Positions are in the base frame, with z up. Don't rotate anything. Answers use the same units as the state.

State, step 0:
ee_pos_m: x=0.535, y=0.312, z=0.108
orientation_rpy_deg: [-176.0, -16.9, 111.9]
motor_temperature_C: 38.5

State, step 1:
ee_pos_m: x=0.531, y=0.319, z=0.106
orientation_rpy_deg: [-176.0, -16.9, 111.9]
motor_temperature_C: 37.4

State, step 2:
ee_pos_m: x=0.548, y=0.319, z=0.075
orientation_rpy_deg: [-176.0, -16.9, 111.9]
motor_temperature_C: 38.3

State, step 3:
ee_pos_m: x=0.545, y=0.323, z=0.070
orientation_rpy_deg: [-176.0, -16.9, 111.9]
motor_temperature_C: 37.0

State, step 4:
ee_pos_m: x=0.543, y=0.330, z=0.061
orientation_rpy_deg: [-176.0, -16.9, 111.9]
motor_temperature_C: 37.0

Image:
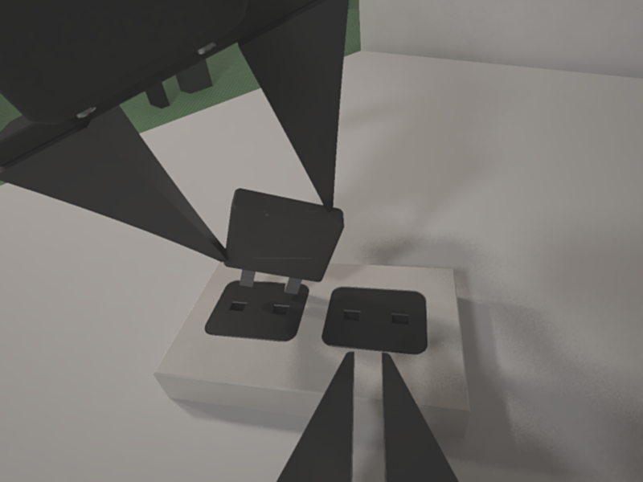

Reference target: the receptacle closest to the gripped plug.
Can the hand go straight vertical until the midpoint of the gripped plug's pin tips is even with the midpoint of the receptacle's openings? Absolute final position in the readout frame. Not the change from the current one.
x=0.543, y=0.330, z=0.054
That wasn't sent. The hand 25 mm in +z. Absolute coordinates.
x=0.543, y=0.330, z=0.086
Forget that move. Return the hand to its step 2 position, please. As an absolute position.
x=0.548, y=0.319, z=0.075
